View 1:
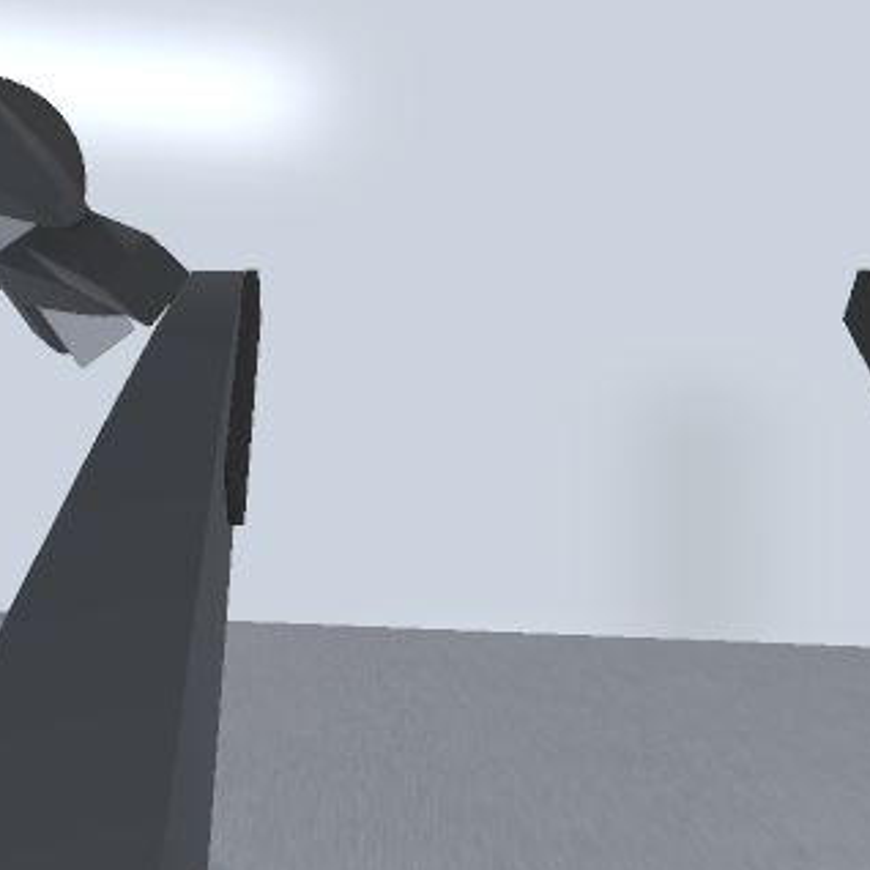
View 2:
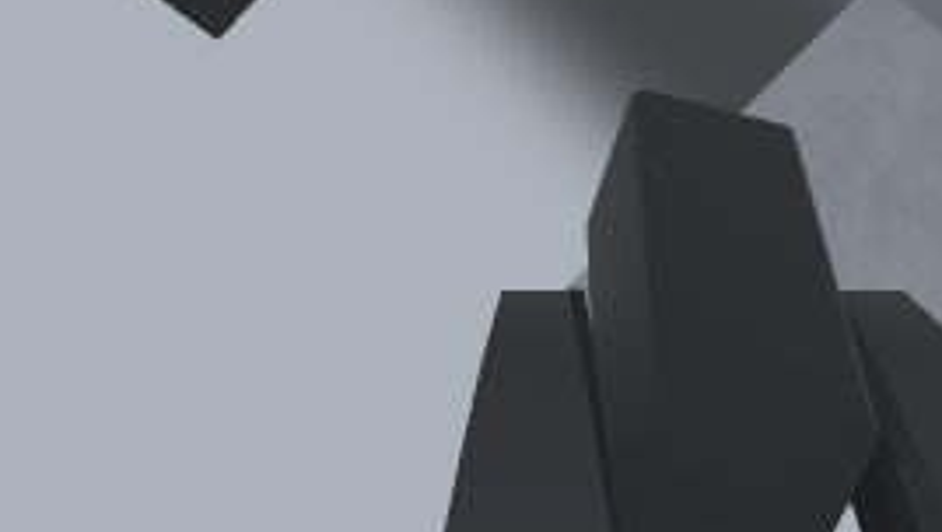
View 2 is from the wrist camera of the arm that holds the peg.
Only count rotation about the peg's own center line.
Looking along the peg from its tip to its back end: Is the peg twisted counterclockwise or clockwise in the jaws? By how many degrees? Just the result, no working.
counterclockwise, 14°
